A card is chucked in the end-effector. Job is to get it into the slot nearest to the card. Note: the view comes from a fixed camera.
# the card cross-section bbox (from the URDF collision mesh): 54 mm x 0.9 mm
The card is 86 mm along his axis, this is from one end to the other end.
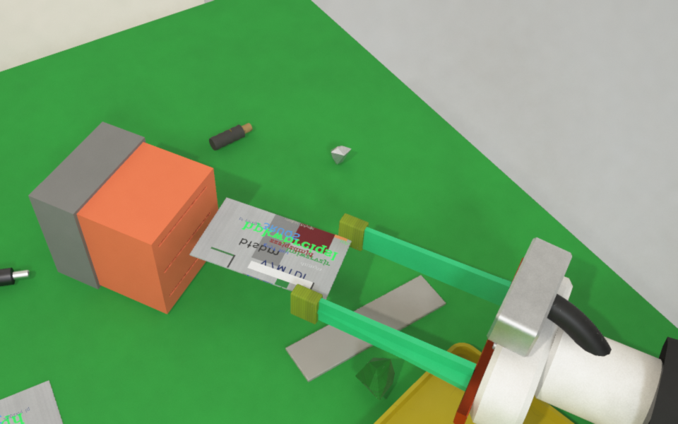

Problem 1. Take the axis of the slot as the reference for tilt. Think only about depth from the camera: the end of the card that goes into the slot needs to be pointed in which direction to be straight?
Away from the camera
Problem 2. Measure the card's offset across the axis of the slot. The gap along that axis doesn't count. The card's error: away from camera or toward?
Away from the camera.
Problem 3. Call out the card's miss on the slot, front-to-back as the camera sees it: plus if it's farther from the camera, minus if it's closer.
+8.7 mm
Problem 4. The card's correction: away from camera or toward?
Toward the camera.
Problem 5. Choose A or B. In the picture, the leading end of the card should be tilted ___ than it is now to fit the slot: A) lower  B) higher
B
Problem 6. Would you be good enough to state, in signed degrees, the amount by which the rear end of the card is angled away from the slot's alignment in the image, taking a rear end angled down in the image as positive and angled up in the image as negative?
-2.3°
